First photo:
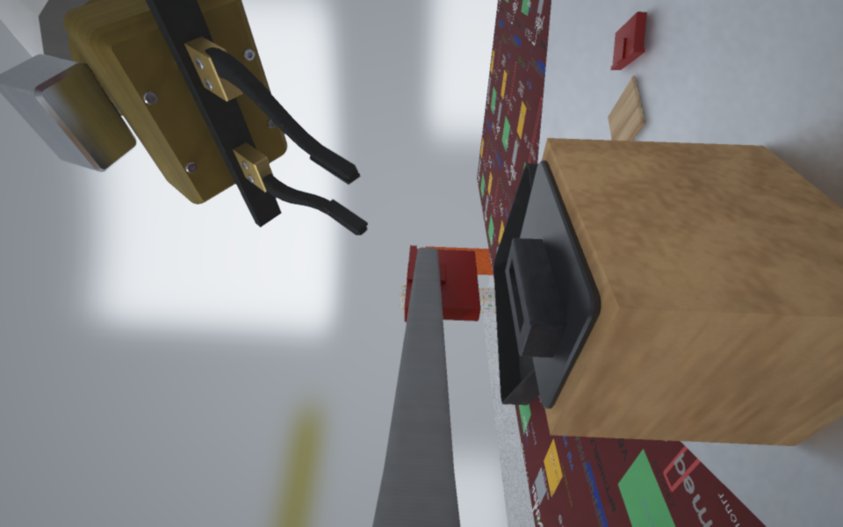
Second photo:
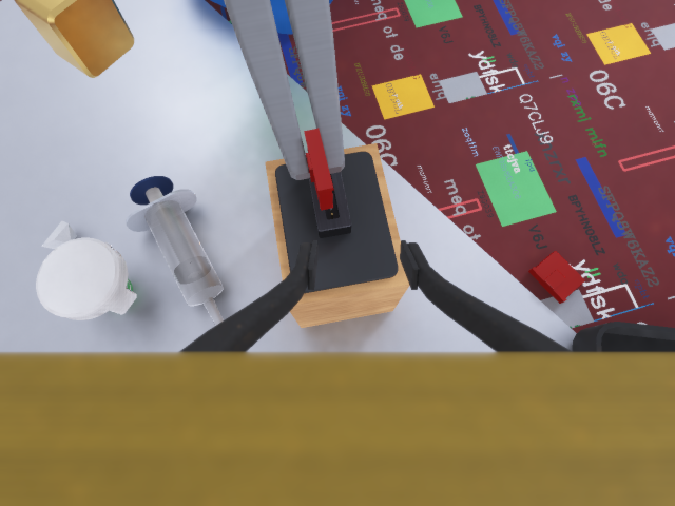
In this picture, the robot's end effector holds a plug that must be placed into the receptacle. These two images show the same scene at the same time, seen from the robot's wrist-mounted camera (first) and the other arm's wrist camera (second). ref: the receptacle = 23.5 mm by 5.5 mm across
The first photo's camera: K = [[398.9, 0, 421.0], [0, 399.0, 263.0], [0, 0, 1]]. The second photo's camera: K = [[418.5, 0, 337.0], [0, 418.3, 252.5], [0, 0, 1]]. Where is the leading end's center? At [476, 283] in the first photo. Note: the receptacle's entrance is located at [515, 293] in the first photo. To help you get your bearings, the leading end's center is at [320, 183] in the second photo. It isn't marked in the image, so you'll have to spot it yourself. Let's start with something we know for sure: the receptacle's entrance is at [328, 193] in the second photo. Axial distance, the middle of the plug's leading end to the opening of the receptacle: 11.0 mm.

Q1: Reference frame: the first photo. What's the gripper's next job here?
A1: Twist the plug 2.4° clockwise, as seen from its back end. Shift the plug 2.2 mm toward the bottom of the picture and 1.7 mm away from the viewer. Then slide it straight in.
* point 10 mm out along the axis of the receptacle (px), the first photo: [479, 291]
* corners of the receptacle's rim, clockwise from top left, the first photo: [512, 257], [524, 320], [520, 334], [508, 270]
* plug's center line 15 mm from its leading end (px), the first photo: [421, 281]
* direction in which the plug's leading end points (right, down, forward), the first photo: [1.00, 0.04, -0.01]
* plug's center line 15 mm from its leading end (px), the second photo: [318, 164]
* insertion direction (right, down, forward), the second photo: [0.01, 0.31, 0.95]
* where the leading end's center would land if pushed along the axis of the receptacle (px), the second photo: [322, 195]
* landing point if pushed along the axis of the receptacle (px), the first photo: [517, 285]
